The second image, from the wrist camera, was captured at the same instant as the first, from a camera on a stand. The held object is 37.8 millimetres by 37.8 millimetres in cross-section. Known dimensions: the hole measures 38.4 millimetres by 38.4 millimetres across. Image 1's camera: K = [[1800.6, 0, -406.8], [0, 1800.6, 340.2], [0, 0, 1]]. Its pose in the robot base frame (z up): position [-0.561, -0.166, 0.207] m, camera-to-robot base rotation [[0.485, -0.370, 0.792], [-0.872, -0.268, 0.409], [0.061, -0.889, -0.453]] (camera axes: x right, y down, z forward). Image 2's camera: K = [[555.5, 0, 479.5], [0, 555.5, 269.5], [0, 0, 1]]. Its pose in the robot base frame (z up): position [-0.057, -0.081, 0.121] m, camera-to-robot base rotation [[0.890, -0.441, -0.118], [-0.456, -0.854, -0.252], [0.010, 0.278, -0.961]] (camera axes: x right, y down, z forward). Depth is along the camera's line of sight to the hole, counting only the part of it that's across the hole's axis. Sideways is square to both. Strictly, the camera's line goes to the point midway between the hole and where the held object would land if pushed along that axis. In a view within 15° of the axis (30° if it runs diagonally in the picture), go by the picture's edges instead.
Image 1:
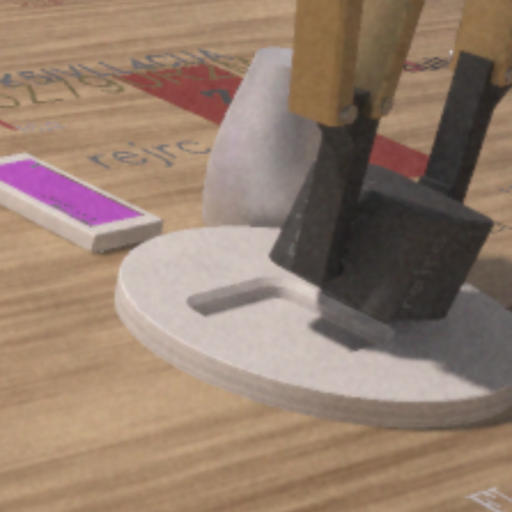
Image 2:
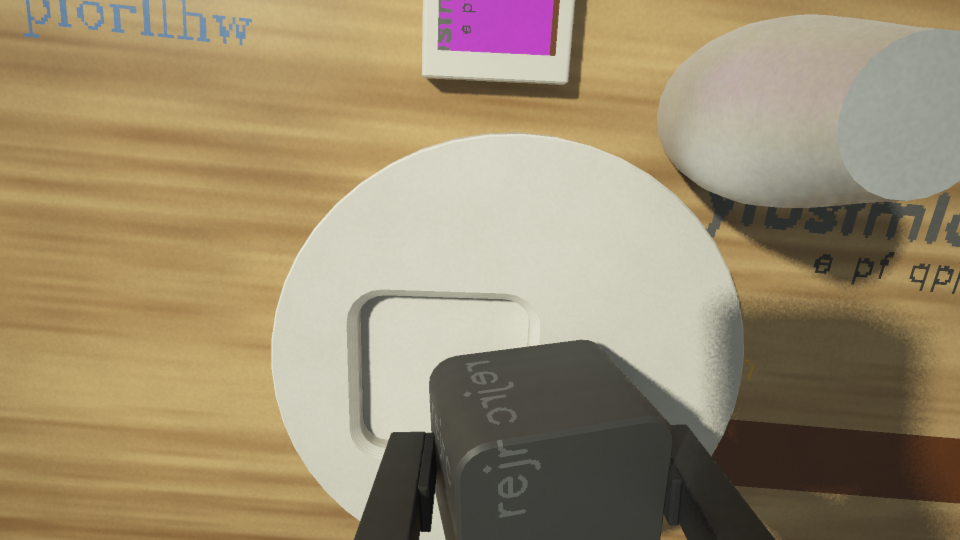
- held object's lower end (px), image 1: (355, 288)
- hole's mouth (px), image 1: (289, 317)
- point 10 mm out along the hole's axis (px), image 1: (298, 283)
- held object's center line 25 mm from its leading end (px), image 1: (398, 203)
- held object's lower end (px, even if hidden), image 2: (517, 423)
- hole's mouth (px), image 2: (442, 380)
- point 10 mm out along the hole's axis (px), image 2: (439, 403)
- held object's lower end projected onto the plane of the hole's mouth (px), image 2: (515, 405)
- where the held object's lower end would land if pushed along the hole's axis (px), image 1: (348, 314)

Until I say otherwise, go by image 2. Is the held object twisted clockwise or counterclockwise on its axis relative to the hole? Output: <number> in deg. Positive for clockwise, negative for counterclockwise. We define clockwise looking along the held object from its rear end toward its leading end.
-4

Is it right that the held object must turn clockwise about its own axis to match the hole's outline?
yes

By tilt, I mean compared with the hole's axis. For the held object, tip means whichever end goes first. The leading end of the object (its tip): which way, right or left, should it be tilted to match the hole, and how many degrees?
Right, 13°

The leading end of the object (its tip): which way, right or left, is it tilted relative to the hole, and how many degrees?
Left, 13°

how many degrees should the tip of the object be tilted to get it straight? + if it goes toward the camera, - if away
-5°

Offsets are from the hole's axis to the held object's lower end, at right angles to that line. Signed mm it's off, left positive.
-16 mm

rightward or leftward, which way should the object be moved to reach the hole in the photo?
leftward

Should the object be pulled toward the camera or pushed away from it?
pulled

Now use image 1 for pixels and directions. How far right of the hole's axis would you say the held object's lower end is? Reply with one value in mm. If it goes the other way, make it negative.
14
